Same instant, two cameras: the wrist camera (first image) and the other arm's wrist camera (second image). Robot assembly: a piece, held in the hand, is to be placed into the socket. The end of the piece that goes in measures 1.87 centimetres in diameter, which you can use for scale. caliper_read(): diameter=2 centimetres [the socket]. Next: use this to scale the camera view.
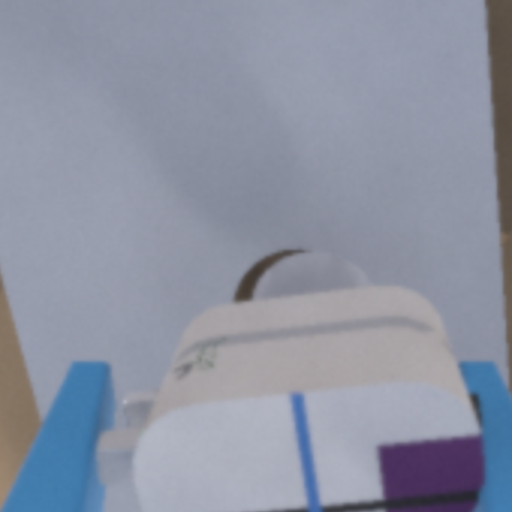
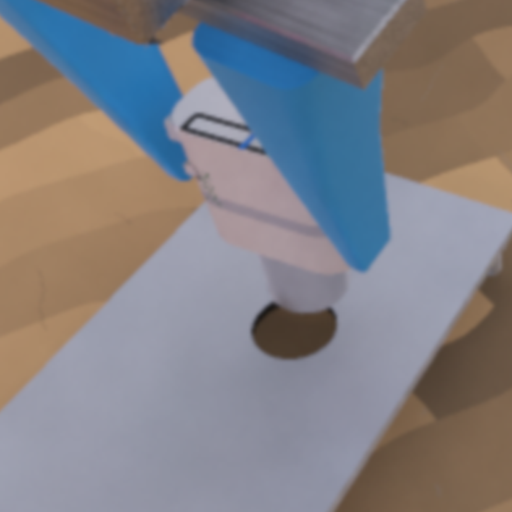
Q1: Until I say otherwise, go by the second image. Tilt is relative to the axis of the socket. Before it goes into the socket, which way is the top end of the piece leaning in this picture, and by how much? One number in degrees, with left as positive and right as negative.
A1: 2°
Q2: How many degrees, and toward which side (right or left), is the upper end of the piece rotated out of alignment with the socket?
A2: 2° to the left
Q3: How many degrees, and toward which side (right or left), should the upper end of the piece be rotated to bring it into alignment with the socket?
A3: 2° to the right
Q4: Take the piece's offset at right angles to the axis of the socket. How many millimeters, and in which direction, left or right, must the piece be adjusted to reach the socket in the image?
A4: 5 mm, left
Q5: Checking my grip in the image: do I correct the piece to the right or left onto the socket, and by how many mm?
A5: Left, 5 mm
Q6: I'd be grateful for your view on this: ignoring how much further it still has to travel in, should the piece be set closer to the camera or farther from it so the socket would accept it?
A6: closer
